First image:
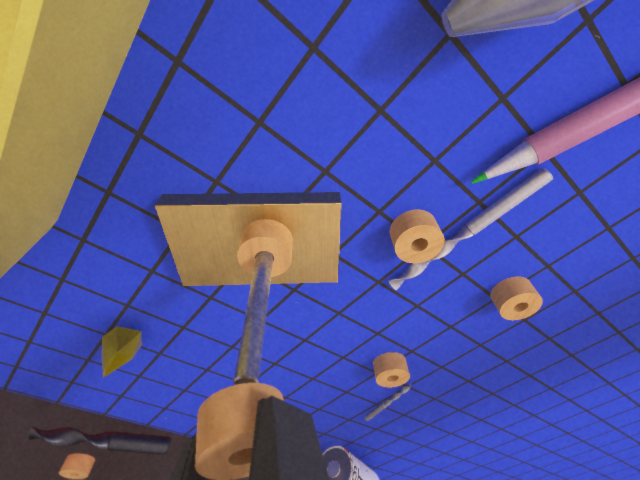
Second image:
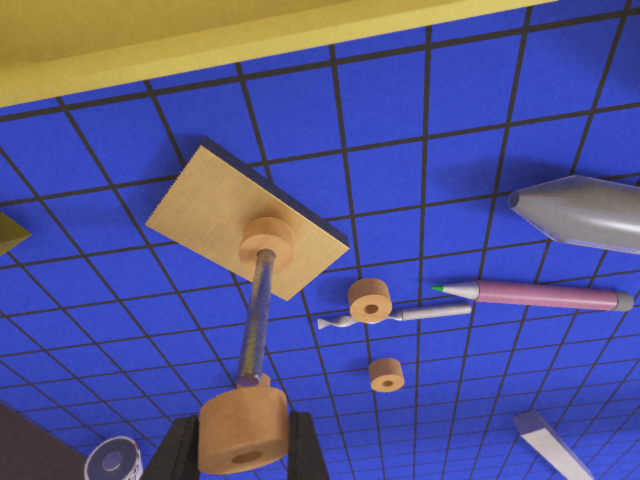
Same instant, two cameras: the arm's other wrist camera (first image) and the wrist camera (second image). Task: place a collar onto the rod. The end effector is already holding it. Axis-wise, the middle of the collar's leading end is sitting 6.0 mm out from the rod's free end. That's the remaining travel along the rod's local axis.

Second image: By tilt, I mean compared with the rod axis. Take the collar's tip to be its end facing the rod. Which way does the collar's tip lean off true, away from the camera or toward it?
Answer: Toward
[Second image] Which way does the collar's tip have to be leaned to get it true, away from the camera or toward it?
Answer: Away
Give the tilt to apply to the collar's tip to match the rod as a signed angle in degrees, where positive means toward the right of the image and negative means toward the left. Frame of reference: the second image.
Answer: +12°
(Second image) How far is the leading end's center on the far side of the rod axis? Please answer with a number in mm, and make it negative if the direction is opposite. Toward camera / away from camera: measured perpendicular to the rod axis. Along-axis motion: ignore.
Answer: 0
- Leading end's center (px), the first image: (241,407)
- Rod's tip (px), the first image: (245,383)
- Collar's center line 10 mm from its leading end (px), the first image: (244,451)
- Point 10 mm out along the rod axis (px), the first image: (239,424)
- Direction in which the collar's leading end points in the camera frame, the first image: [-0.26, -0.55, 0.79]
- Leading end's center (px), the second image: (244,405)
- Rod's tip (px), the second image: (247,381)
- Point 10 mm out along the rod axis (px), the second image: (241,422)
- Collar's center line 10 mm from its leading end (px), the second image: (247,451)
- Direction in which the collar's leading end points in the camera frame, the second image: [-0.24, -0.67, 0.70]
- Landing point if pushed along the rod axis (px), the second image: (247,381)
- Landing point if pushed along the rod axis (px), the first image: (245,383)
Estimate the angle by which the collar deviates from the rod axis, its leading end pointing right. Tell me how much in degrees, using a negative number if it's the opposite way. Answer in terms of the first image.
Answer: -11
